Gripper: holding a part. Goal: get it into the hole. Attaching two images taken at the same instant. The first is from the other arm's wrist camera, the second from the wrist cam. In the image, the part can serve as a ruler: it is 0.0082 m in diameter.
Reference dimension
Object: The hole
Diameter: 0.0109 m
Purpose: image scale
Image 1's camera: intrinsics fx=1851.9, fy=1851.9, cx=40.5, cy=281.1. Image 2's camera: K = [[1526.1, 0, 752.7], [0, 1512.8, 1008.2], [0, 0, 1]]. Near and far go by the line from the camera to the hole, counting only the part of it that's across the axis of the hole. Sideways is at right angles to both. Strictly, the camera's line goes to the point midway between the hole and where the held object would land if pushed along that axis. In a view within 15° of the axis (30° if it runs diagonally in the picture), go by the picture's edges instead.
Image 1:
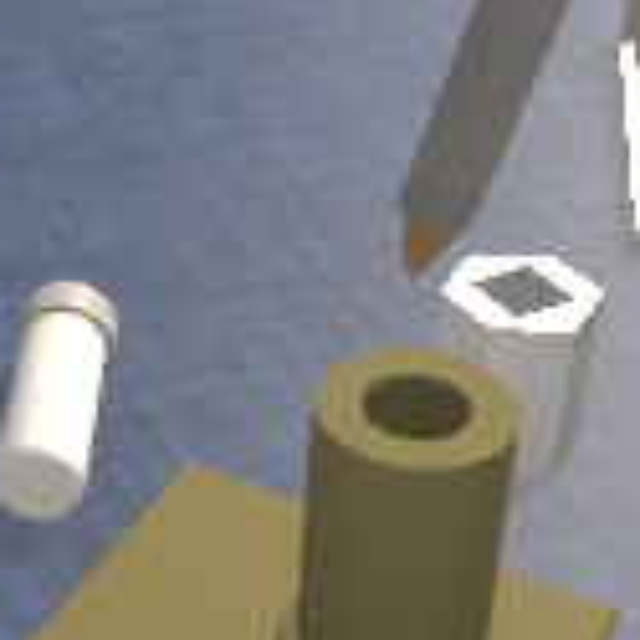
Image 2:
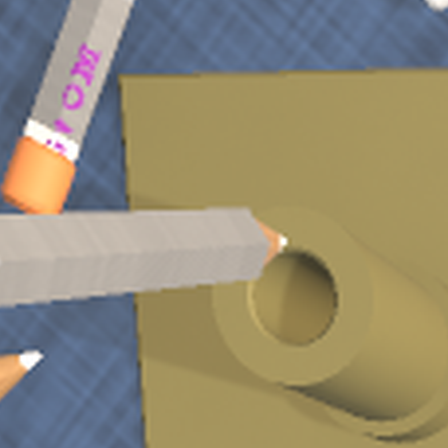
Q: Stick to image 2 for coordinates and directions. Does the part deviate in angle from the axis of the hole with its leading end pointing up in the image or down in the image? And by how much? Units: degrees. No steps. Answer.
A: Up, 16°

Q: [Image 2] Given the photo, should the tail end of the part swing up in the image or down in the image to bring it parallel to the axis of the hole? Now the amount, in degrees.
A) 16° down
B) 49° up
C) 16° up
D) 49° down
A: C

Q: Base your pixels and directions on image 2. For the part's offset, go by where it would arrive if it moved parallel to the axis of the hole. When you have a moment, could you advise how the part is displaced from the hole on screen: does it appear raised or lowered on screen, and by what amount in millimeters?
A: Raised, 5.1 mm

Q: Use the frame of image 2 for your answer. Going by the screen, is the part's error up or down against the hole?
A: The error is up on the screen.

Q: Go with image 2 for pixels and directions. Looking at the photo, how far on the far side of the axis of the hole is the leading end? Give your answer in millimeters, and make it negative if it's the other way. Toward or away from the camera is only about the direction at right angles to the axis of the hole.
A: -1.6

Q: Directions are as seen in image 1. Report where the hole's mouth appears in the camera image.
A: x=415, y=405

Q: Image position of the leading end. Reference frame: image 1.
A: x=405, y=284

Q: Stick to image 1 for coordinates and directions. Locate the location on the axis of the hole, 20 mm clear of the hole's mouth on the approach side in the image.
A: x=433, y=238

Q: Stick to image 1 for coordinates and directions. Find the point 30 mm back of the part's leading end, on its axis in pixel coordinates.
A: x=500, y=55

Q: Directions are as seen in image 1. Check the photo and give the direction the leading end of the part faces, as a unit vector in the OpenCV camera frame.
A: [-0.15, 0.69, 0.70]

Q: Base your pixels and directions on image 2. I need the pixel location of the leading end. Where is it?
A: x=283, y=241

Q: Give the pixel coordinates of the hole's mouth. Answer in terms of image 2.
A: x=292, y=296

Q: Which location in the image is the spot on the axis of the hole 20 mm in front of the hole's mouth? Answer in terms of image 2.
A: x=220, y=256

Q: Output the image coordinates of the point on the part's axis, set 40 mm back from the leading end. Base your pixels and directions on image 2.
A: x=80, y=254

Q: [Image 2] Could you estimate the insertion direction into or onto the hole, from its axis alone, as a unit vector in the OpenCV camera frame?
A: [0.11, -0.23, 0.97]

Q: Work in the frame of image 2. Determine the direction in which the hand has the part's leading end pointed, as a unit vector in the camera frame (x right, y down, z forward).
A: [0.22, -0.47, 0.86]

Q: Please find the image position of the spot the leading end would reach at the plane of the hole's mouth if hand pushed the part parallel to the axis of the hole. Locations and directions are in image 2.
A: x=320, y=265

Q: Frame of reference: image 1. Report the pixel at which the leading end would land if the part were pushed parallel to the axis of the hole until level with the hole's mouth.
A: x=396, y=376
